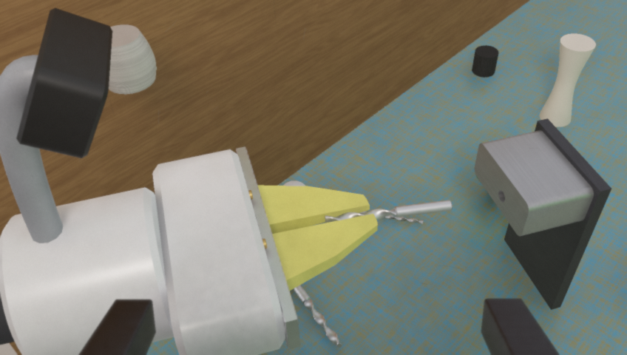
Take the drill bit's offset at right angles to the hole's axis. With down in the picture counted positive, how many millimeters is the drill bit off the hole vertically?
-1.6 mm

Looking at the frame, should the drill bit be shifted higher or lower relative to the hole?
Lower

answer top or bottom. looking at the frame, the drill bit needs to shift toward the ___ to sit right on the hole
bottom

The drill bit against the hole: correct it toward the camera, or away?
away

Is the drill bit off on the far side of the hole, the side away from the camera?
No

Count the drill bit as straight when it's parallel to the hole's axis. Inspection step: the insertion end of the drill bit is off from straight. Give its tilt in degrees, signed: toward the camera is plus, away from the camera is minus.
4°

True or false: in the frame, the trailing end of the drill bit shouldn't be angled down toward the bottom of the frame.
False

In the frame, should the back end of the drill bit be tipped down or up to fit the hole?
down

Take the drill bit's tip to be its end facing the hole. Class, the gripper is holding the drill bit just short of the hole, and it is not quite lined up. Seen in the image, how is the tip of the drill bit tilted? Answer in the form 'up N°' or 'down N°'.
down 6°
